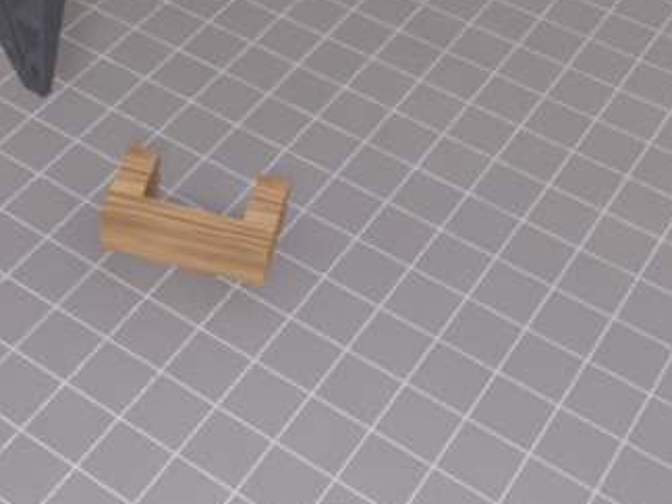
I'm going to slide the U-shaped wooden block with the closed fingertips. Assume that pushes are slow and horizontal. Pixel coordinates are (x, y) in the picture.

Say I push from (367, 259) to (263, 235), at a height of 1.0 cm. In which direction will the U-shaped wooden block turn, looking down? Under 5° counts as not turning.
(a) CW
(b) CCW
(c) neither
c
